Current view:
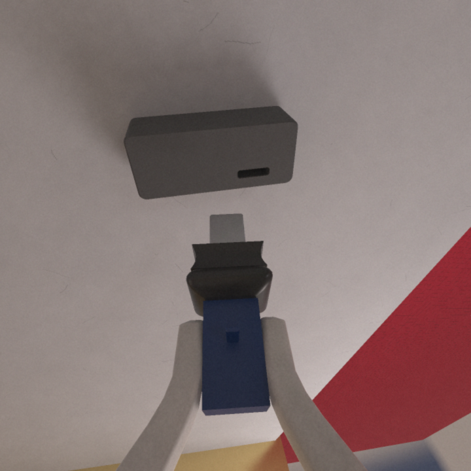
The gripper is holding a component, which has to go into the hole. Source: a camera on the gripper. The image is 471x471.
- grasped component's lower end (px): x=226, y=216
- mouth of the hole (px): x=253, y=172
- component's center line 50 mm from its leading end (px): x=232, y=328
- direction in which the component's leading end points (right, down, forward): [-0.06, -0.78, 0.62]
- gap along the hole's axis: 23 mm
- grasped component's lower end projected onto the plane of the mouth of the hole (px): x=219, y=190
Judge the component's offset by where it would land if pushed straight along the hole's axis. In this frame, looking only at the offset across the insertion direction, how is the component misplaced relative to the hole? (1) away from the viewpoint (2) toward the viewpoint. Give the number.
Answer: 1
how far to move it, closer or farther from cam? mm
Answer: closer, 2 mm
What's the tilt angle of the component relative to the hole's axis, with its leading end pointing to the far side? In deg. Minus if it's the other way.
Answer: -9
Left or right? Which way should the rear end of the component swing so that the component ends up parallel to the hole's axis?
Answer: right
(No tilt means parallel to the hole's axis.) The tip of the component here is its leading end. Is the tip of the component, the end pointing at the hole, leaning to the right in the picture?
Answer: Yes
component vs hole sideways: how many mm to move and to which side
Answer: 19 mm, right
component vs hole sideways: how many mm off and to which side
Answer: 19 mm, left
